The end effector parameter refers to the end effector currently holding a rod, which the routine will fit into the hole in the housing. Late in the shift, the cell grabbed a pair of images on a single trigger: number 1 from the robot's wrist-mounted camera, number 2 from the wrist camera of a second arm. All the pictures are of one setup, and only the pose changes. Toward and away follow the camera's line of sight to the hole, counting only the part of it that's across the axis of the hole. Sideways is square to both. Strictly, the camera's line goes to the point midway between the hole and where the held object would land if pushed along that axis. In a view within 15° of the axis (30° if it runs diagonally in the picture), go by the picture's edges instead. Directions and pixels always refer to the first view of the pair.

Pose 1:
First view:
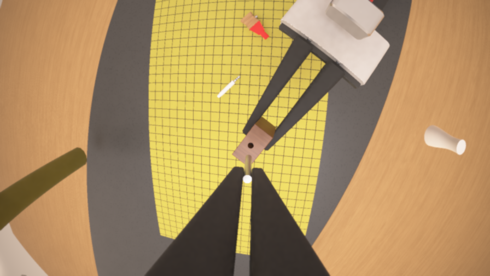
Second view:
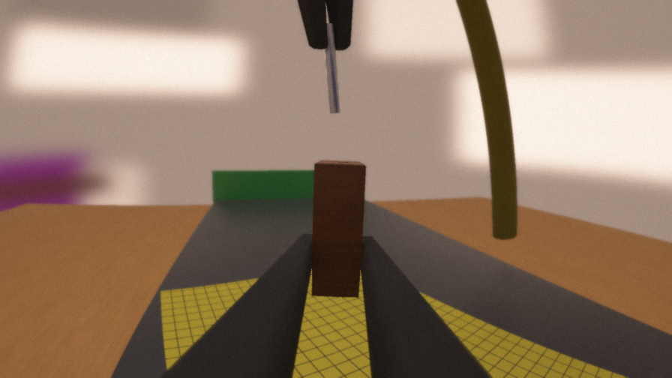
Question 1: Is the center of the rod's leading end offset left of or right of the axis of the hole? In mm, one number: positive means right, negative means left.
3.6
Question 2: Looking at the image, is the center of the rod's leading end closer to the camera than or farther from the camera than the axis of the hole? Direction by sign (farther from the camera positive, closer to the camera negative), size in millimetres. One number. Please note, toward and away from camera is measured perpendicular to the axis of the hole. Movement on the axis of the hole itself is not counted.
2.5
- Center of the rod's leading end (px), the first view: (248, 157)
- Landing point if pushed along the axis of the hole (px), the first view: (252, 150)

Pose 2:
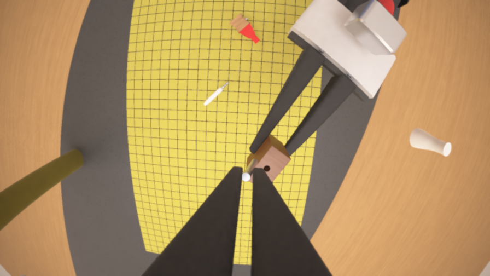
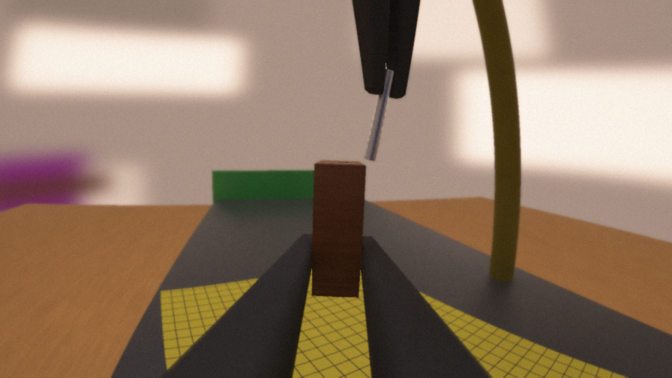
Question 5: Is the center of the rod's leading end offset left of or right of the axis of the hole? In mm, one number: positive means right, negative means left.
-8.5
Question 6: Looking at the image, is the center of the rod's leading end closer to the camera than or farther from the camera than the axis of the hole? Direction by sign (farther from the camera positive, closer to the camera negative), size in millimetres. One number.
-6.7
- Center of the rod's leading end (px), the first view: (254, 162)
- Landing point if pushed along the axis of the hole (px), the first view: (254, 161)
